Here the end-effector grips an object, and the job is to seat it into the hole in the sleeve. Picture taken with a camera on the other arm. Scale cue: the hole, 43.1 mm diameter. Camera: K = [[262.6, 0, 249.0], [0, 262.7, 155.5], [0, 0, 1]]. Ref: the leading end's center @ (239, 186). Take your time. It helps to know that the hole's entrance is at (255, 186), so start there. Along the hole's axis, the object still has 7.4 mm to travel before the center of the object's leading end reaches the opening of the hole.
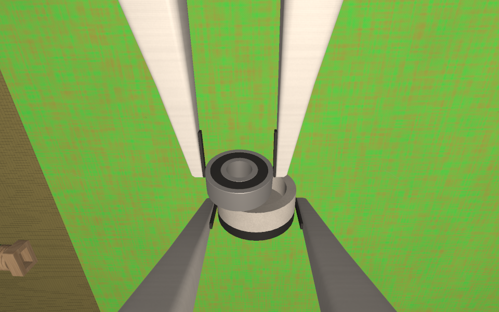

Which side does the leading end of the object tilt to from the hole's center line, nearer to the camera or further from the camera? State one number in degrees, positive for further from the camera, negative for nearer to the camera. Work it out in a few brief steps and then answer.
If it were straight, the object would be seen about 55° from end-on
It's seen about 46° from end-on
Its back end leans 55 - 46 = 9° nearer to the camera, so its leading end points further from the camera
Answer: 9
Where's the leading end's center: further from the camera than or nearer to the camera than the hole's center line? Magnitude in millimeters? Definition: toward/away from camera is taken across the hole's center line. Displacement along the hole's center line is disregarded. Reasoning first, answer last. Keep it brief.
Leading end at (239, 186), hole at (255, 186)
Gap along the axis ≈ 7.4 mm
Pushed straight in, it lands at (239, 195)
Its miss has a component of 9.1 px nearer to the camera
Scale that way ≈ 0.87 px/mm
Offset = 9.1 / 0.87 = 10.5 mm
Answer: 10.5 mm nearer
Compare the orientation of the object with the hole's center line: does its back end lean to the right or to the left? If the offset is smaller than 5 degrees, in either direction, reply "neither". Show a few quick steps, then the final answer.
Leading end at (239, 186)
10 mm back along its center line: (239, 175)
If it were straight, that would be at (238, 173)
The difference has a component of 0.5 px to the right
At about 1.58 px/mm, that's 0.5 / 1.58 = 0.3 mm
Its back end leans asin(0.3 / 10) = 2° that way, so its leading end points to the left
Answer: neither
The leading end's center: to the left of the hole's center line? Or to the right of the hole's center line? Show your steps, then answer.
Leading end at (239, 186), hole at (255, 186)
Gap along the axis ≈ 7.4 mm
Pushed straight in, it lands at (239, 195)
Its miss has a component of 16.3 px to the left
Scale that way ≈ 1.46 px/mm
Offset = 16.3 / 1.46 = 11.2 mm
Answer: left
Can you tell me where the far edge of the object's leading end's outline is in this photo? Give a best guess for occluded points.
(239, 166)
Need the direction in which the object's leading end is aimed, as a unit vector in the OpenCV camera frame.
[-0.02, 0.80, 0.60]
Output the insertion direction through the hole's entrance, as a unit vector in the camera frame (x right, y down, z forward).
[0.02, 0.88, 0.48]
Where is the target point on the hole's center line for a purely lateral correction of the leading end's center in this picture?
(255, 177)
